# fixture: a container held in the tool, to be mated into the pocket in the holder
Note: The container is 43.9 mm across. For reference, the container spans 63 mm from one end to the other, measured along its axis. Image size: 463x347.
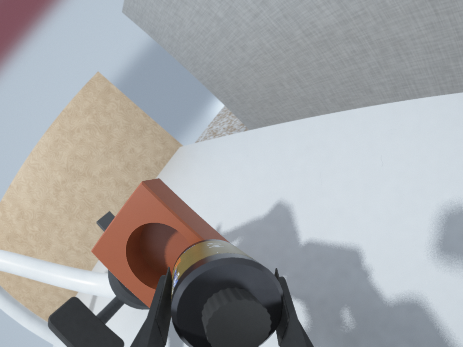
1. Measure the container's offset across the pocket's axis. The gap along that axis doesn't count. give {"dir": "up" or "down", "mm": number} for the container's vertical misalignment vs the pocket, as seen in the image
{"dir": "down", "mm": 5.3}

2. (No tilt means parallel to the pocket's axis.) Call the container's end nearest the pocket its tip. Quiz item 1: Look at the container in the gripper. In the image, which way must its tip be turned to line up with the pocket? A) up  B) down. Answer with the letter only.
A

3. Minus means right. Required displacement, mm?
33.7 mm

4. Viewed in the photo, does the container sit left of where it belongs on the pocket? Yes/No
No

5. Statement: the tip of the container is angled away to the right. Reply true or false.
false

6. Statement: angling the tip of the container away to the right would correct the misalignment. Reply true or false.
true
